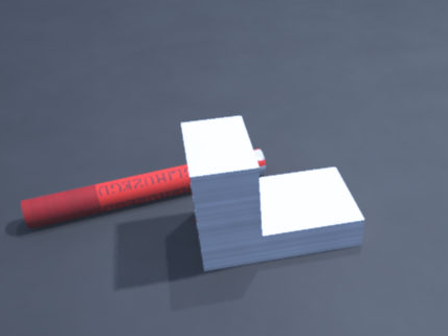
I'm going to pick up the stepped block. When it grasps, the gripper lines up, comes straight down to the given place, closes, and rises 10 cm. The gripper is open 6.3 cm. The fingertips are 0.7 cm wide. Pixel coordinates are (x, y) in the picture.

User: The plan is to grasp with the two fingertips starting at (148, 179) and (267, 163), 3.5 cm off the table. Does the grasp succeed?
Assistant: Yes.
